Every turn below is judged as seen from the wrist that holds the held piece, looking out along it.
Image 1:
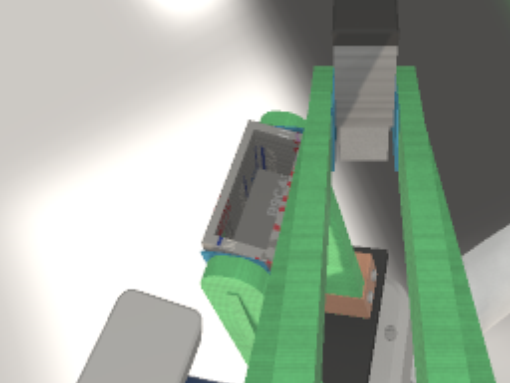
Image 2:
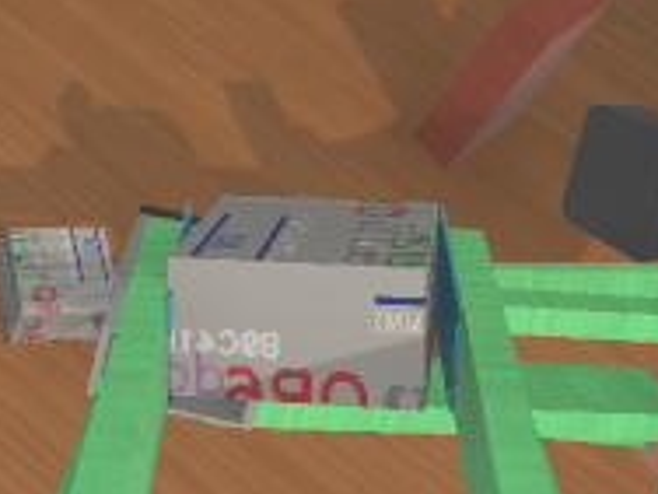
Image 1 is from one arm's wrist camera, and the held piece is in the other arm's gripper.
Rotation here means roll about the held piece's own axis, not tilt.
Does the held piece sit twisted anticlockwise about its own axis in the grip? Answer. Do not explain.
Yes
